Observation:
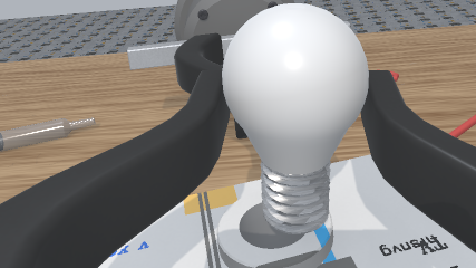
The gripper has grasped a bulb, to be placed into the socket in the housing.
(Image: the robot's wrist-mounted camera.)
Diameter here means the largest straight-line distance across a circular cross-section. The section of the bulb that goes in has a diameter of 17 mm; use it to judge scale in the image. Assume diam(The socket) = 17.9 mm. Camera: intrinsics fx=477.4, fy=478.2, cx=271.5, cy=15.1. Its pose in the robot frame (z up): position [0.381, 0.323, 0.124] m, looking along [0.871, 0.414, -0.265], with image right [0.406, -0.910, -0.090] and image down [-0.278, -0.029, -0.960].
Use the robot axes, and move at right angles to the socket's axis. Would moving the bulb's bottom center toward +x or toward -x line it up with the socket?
-x
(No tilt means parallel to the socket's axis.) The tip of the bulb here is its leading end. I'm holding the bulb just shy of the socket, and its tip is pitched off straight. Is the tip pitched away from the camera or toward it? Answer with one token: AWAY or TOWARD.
AWAY
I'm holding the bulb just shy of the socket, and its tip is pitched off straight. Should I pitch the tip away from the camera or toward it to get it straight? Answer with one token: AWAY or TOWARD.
TOWARD
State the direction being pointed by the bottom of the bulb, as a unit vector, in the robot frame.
[0.01, 0.08, -1.00]
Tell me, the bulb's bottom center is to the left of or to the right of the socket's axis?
Right
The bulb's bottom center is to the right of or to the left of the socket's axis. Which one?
Right
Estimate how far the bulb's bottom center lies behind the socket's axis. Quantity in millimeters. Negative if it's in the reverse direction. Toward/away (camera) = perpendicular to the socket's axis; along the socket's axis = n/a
-0.4
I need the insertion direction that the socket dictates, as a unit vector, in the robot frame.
[0.00, 0.00, -1.00]
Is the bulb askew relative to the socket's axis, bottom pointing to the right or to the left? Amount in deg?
4° left
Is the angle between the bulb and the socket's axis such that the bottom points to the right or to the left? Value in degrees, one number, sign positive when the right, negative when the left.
-4
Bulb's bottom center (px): [295, 211]
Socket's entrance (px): [274, 222]
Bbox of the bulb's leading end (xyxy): [264, 191, 326, 234]
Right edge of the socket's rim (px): [309, 218]
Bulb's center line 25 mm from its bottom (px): [295, 122]
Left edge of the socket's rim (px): [239, 226]
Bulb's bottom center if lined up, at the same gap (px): [273, 213]
